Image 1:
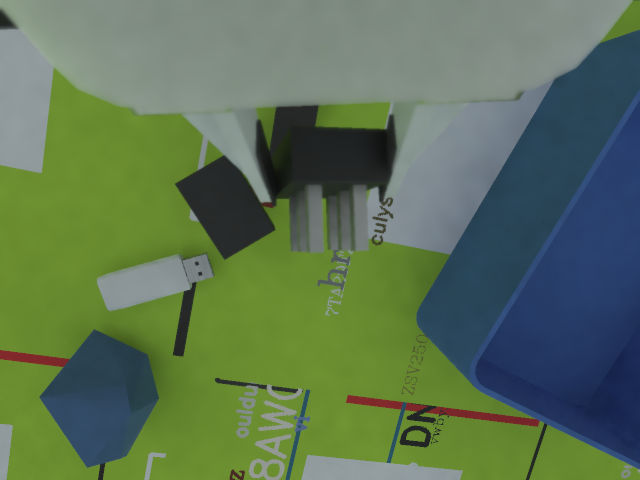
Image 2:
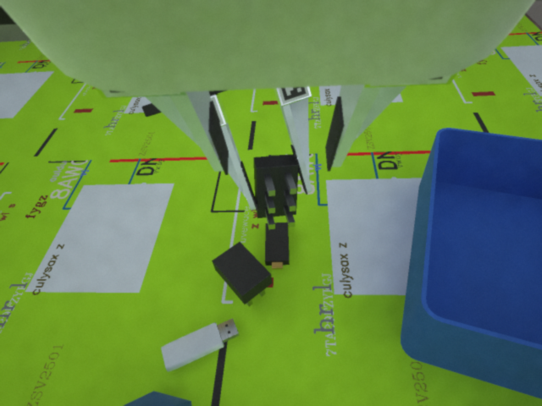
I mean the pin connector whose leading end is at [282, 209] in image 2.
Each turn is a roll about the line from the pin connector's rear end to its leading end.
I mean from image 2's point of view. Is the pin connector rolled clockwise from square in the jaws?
Yes
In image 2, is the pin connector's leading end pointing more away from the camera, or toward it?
Toward
